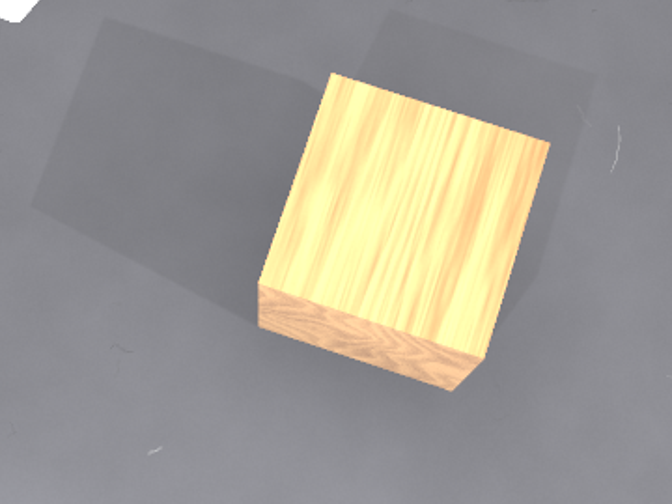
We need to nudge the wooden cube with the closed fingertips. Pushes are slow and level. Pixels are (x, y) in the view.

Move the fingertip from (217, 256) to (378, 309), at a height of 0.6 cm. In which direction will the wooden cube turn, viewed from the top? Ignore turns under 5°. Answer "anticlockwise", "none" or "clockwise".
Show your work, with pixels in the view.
In the view, it goes mostly right.
The center of mass is at (394, 240). Projected to the push's height, it's at (387, 260).
The push's line passes below the center of mass.
Pushing right, below the center of mass, turns it counterclockwise.
Answer: anticlockwise
